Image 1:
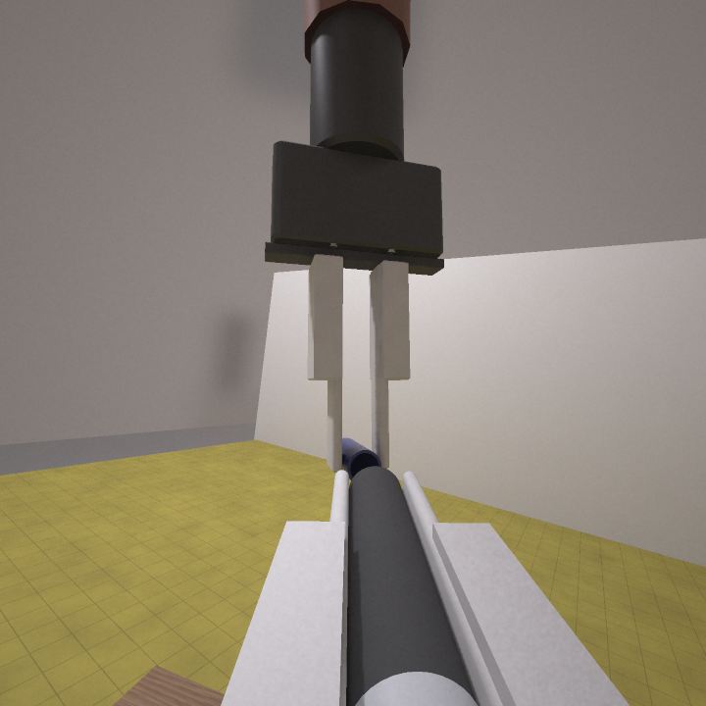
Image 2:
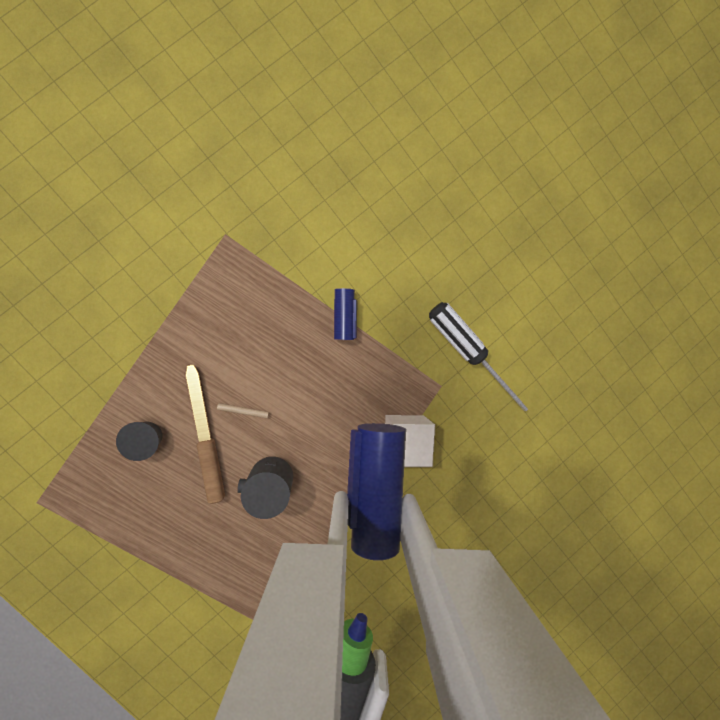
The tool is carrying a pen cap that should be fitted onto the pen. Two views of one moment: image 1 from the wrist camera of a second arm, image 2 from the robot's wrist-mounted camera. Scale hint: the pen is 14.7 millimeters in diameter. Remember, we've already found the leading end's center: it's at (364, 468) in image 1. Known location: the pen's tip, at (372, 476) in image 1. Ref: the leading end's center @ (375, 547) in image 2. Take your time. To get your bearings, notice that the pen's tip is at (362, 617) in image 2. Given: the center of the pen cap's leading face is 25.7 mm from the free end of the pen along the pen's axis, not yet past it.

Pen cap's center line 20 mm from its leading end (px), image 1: (355, 460)
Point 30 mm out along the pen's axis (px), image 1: (369, 456)
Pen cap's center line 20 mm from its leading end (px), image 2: (378, 496)
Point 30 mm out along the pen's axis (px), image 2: (385, 547)
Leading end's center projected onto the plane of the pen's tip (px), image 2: (356, 605)
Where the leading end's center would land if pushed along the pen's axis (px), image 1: (367, 487)
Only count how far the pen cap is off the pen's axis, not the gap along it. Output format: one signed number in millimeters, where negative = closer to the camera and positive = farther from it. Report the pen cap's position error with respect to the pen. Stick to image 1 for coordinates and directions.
4.7
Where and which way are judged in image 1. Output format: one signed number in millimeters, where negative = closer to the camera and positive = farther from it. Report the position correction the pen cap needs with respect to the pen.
-4.7
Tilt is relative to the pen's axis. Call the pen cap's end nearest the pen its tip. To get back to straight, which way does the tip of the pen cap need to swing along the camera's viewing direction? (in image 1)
Away from the camera
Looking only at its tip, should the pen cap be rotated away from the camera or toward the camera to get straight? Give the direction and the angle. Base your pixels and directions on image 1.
Away from the camera, 5°
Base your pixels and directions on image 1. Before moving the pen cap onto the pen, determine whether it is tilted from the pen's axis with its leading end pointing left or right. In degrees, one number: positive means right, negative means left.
14
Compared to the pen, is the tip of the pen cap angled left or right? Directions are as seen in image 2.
Right.
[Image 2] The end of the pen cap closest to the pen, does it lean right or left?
It leans right.
